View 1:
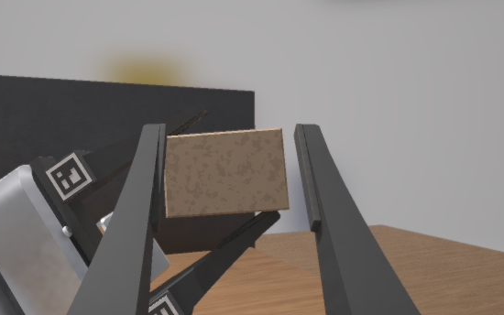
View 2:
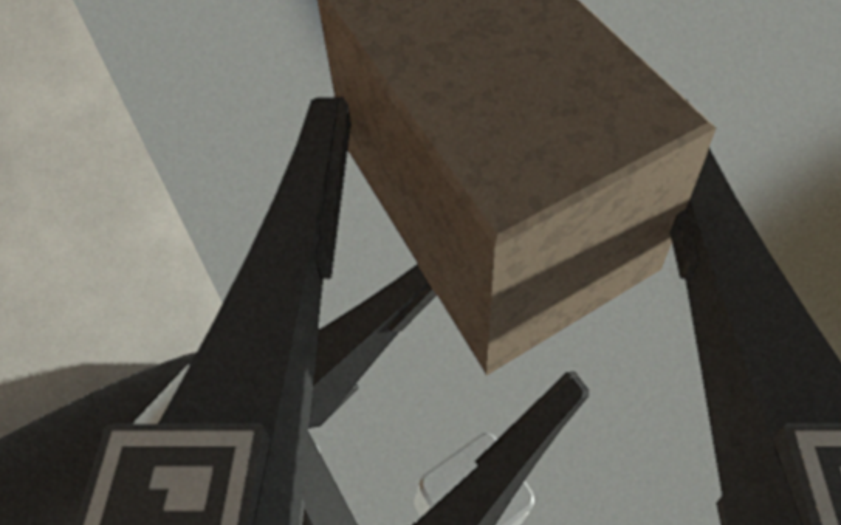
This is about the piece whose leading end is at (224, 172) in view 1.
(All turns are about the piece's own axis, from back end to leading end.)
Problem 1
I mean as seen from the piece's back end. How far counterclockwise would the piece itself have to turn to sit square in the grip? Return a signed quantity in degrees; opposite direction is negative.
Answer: -31
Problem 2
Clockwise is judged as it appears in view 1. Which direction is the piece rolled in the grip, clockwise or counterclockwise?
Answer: Clockwise
